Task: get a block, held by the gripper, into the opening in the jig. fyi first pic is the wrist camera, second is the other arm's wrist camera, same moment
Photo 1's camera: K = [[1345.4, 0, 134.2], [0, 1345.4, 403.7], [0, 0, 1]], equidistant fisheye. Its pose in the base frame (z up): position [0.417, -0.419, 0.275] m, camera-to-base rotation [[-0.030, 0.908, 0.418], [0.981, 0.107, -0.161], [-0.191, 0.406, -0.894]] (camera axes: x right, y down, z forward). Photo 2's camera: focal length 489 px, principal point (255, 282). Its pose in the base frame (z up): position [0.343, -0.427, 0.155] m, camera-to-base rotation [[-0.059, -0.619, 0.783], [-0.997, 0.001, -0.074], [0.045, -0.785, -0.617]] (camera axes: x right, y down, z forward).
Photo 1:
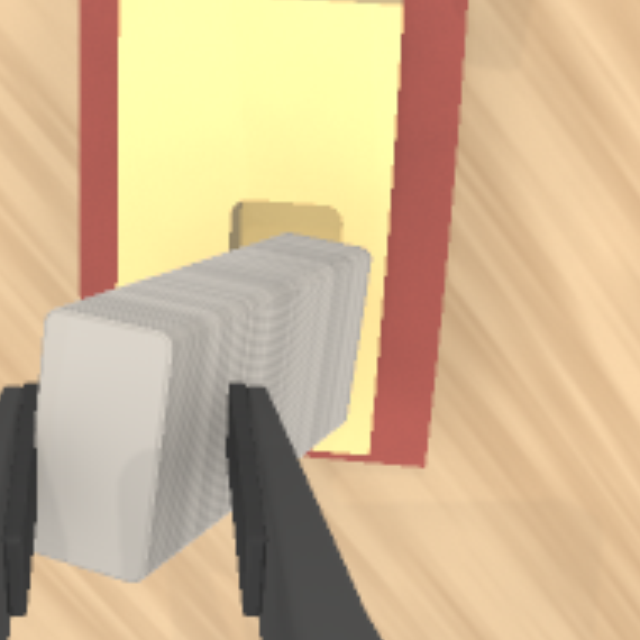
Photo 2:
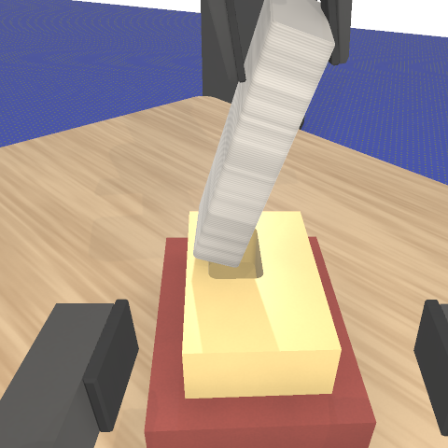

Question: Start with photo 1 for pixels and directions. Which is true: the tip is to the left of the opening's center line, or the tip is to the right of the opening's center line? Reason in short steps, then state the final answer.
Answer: Tip at (314, 329), opening at (282, 296)
Gap along the axis ≈ 4.9 mm
Pushed straight in, it lands at (316, 319)
Its miss has a component of 37.8 px to the right
Scale that way ≈ 5.56 px/mm
Offset = 37.8 / 5.56 = 6.8 mm
=> right
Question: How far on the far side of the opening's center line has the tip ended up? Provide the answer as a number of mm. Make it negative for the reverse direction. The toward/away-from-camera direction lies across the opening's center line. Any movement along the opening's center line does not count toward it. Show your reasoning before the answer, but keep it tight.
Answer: Photo 1: tip at (314, 329), opening at (282, 296)
Photo 2: tip at (217, 234), opening at (234, 250)
Let g be the gap along the axis, d the offset away from photo 1's camera, and s the offset to the right in photo 1
s ≈ 6.8 mm
In photo 1 it looks 4.1 mm out along the axis: 0.34 g + 0.94 d - 0.04 s = 4.1
In photo 2 it looks 6.0 mm out along the axis: 0.82 g + 0.56 d + 0.06 s = 6.0
Solving: g = 4.8 mm, d = 2.9 mm
=> 2.9
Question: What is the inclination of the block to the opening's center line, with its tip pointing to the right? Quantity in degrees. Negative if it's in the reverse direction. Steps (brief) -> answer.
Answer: Tip at (314, 329)
50 mm back along its center line: (201, 390)
If it were straight, that would be at (289, 453)
The difference has a component of 100.7 px to the left
At about 6.99 px/mm, that's 100.7 / 6.99 = 14.4 mm
Its tail end leans asin(14.4 / 50) = 17° that way, so its tip points to the right
=> 17
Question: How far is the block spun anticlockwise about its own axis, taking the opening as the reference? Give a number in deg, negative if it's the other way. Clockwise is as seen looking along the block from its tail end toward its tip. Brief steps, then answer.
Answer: Across its tip, its midline runs from (301, 413) to (326, 242)
Matched to the opening, that would run from (306, 414) to (322, 241)
So it's rolled about 3° clockwise
=> -3
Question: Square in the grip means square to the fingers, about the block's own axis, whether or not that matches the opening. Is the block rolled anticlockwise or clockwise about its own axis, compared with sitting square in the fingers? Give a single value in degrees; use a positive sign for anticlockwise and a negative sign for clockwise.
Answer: -7
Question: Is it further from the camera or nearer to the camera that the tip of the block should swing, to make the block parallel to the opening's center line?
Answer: nearer
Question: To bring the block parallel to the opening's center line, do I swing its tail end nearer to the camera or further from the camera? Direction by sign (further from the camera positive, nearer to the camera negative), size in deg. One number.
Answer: 6
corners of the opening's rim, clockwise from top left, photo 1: (231, 198), (344, 206), (331, 390), (224, 381)
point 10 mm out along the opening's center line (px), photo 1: (277, 315)
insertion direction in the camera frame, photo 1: [0.19, -0.41, 0.89]
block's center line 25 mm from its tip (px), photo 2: (237, 182)
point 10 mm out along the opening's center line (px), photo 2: (234, 228)
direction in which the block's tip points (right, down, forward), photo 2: [-0.32, 0.66, 0.68]
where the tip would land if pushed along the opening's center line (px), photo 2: (217, 245)
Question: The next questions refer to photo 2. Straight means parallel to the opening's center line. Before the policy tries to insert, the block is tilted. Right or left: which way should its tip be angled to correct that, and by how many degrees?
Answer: Right, 16 degrees
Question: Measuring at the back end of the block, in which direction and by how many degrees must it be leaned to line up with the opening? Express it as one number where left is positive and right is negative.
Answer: +16°
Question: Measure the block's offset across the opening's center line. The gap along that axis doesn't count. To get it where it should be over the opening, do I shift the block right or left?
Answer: right
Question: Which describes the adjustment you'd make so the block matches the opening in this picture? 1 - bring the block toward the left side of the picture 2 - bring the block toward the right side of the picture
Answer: 2
